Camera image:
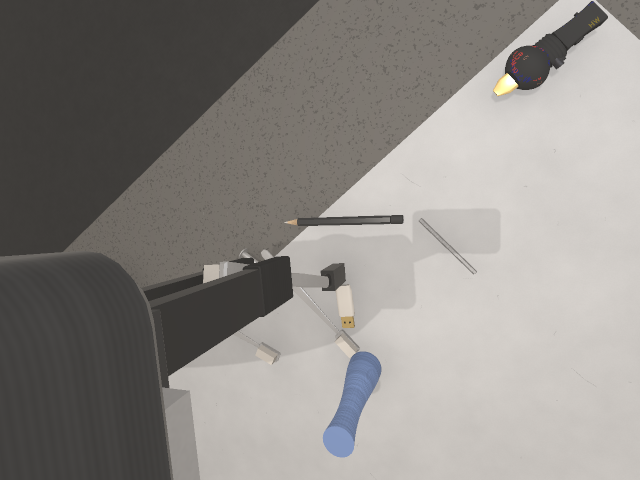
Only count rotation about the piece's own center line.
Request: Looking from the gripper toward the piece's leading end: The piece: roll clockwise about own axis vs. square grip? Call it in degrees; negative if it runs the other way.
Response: +0.1
